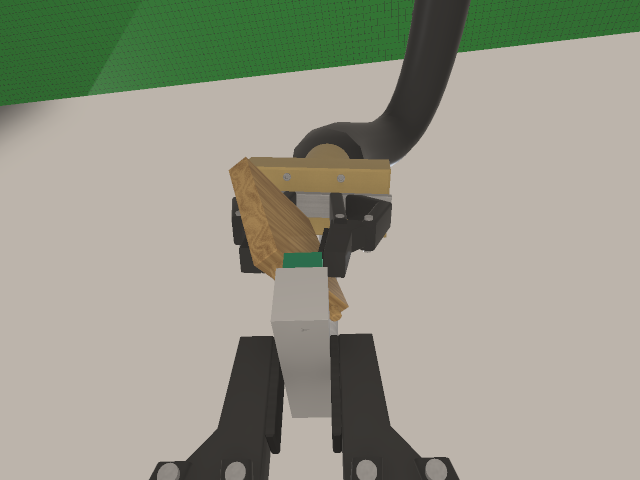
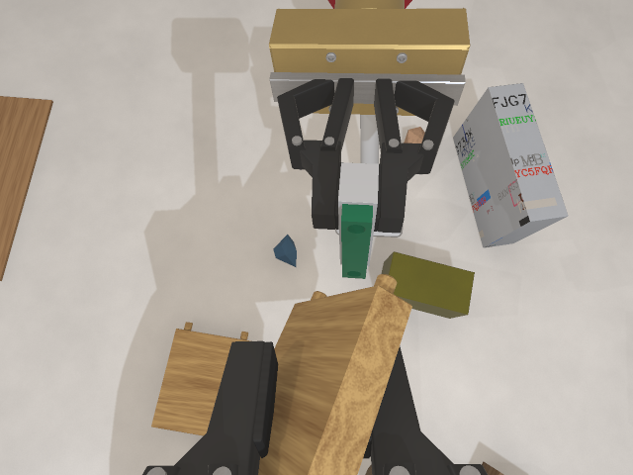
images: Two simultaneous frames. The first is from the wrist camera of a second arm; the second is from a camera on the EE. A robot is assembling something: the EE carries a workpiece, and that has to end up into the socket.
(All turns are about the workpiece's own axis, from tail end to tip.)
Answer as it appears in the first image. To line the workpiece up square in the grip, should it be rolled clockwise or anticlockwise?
Clockwise
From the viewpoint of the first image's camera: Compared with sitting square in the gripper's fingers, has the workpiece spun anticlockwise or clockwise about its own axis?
Anticlockwise
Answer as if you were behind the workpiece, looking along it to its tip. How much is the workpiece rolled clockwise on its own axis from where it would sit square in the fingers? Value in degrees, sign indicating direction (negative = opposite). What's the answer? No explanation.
30.6
